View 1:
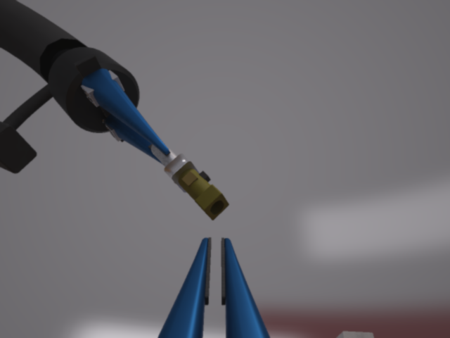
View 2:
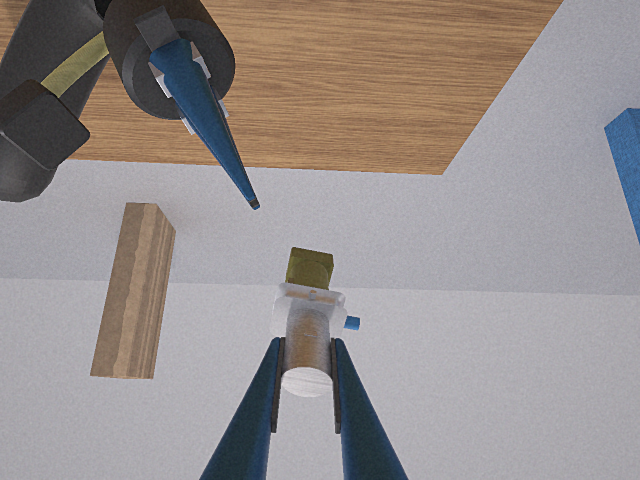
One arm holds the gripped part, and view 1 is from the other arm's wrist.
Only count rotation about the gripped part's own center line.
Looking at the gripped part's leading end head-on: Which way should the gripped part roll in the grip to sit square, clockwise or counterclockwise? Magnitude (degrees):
10.7° clockwise
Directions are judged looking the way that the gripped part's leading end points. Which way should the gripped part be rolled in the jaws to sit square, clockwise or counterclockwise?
counterclockwise
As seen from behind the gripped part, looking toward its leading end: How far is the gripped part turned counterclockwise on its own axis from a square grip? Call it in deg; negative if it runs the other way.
-10.7
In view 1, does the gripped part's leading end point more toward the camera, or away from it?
toward
